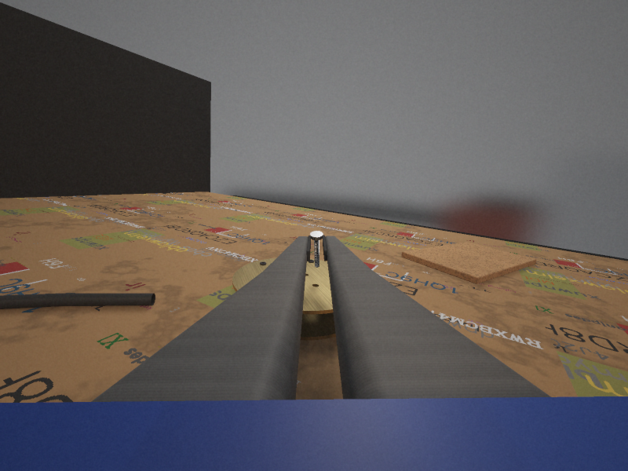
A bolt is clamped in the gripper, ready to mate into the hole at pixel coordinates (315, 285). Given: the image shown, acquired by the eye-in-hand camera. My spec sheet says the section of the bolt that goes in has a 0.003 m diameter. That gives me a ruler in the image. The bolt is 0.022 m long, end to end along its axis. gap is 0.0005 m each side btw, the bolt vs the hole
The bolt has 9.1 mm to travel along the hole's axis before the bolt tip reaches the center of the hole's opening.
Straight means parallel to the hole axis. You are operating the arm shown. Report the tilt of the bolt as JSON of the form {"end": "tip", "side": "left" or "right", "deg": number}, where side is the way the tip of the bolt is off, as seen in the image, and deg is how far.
{"end": "tip", "side": "right", "deg": 5}
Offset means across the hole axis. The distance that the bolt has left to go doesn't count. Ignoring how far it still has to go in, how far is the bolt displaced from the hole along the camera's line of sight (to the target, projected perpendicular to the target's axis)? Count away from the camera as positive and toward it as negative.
+6.9 mm
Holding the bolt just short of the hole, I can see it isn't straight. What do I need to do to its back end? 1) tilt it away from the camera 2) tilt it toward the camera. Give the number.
1
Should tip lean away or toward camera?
toward
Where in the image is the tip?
[317, 266]
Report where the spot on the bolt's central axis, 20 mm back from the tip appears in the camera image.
[316, 236]
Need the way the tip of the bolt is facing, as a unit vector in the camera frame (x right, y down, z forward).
[0.02, 0.88, 0.48]
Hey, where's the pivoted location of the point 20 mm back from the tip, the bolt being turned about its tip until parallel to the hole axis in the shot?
[320, 232]
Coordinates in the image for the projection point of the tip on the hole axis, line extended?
[316, 270]
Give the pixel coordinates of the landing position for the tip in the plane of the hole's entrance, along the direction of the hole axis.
[315, 280]
